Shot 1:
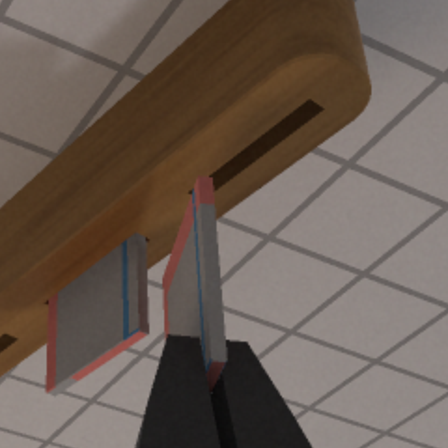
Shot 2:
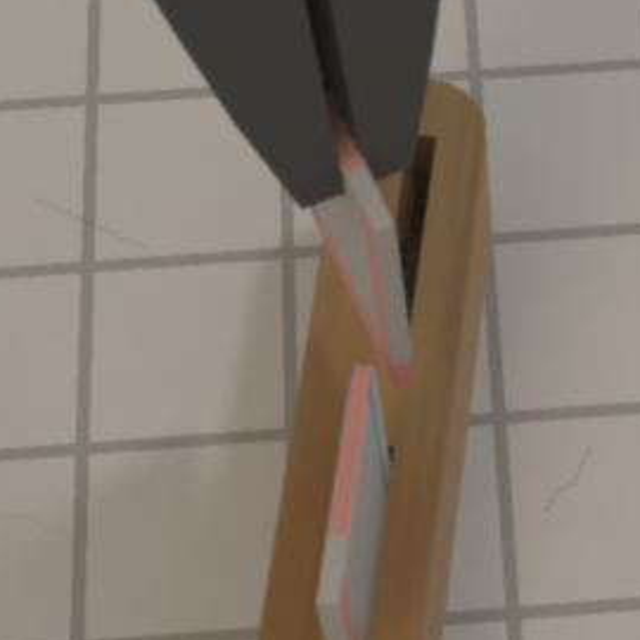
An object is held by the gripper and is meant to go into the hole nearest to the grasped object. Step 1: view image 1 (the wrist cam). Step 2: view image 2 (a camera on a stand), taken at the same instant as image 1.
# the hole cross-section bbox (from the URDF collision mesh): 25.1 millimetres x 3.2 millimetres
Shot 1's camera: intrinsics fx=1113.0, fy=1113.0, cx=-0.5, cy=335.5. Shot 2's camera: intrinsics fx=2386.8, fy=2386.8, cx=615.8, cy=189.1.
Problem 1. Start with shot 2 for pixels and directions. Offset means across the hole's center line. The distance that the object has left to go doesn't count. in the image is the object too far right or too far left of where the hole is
too far left

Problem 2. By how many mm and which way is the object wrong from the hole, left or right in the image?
5.8 mm left

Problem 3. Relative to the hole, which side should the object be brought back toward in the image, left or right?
Right

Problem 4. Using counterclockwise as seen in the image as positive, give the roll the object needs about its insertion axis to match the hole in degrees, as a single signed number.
-30

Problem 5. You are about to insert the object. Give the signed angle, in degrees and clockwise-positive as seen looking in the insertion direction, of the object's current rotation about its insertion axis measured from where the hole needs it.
-30°

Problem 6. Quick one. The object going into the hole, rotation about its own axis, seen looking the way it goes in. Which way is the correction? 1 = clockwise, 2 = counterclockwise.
1

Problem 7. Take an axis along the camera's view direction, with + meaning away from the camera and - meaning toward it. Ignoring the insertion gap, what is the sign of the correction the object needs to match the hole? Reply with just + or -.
+
